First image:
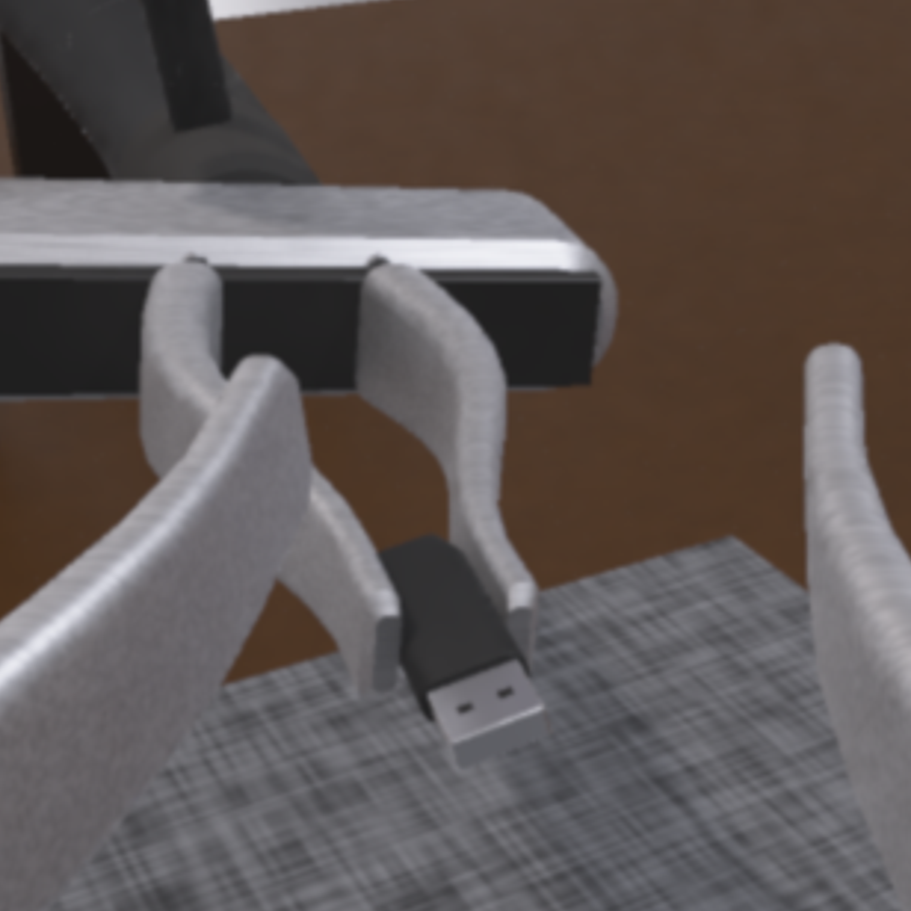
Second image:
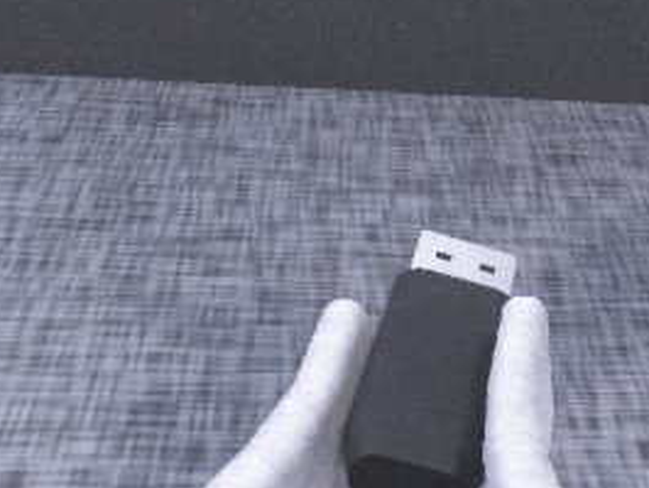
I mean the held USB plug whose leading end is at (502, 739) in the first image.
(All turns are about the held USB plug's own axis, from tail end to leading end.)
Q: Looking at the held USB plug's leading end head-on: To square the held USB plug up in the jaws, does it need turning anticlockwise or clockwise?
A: clockwise
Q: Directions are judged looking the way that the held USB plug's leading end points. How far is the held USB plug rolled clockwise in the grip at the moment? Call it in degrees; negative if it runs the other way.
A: 19
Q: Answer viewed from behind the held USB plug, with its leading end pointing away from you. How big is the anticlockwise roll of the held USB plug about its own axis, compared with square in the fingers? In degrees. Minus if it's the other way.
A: -19
